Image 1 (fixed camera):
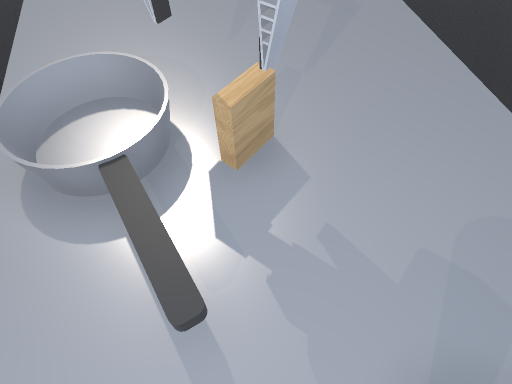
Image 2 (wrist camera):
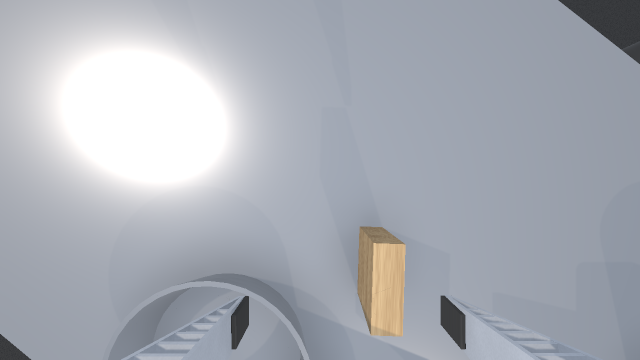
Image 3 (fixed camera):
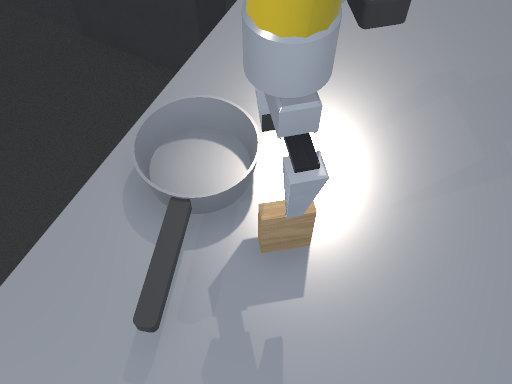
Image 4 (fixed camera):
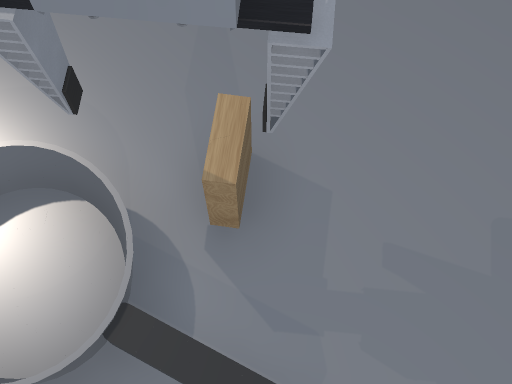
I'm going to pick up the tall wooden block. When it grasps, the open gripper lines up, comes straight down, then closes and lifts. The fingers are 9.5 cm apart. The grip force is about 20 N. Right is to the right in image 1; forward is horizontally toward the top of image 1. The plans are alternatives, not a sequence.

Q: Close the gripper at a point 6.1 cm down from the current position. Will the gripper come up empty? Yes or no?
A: No

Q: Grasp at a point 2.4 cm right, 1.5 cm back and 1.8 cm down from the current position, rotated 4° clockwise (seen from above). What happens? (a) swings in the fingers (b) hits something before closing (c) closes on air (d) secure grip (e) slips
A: c

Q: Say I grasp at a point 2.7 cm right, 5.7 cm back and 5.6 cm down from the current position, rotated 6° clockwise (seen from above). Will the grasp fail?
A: Yes.

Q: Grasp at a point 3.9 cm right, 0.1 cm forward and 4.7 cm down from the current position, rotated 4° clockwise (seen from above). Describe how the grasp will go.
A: It's held firmly, and lifts cleanly.

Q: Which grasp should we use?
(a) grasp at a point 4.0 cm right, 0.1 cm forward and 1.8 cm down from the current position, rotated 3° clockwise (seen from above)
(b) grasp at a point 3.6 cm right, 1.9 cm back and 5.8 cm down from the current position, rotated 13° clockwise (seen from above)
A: (b)

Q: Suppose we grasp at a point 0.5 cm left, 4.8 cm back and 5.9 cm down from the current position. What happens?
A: A finger hits the pan on the way in.

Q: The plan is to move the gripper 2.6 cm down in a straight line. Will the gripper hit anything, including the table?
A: No

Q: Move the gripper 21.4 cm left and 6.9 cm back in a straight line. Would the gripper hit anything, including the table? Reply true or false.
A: false

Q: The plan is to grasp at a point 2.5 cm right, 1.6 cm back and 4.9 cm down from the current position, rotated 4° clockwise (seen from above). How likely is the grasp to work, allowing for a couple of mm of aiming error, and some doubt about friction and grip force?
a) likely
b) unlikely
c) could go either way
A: a
